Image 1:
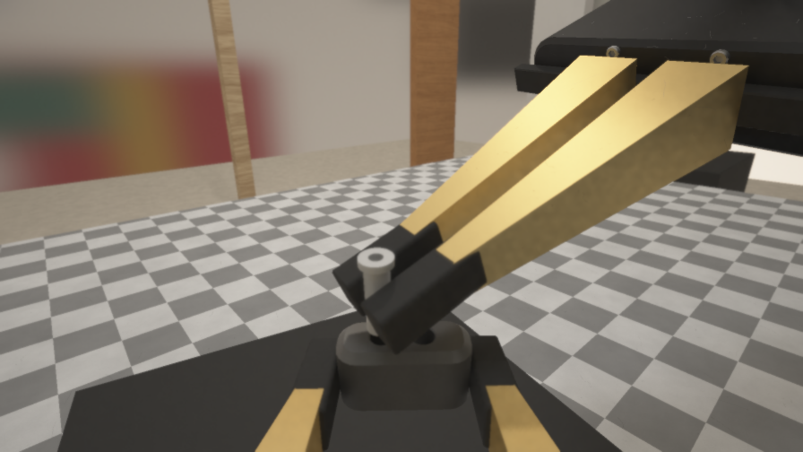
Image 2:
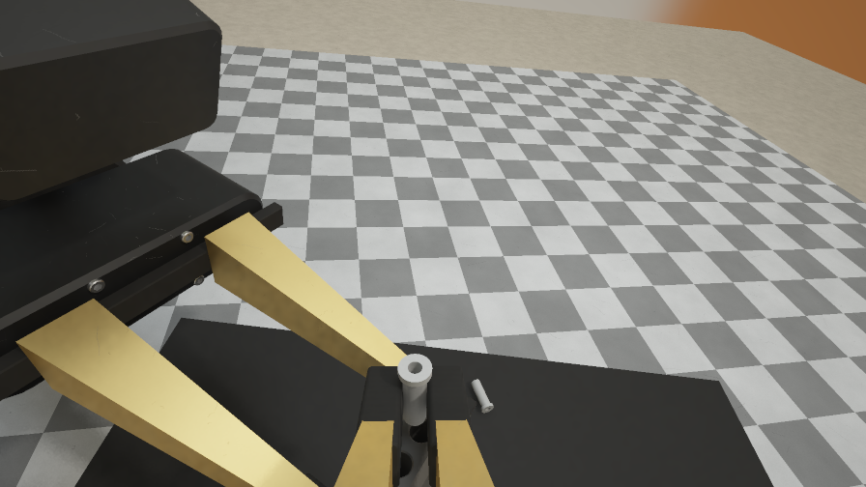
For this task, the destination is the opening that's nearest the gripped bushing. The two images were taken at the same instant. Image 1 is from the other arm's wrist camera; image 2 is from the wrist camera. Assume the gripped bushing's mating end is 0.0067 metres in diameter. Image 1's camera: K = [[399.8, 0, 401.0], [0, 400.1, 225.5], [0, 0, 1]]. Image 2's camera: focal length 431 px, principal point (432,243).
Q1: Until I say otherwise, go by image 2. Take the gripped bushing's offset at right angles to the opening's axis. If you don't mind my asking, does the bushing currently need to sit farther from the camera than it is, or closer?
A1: closer

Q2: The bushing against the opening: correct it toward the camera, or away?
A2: toward the camera

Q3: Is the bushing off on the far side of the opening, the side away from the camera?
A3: Yes

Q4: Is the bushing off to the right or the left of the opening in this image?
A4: The left

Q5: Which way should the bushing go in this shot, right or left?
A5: It should go right.
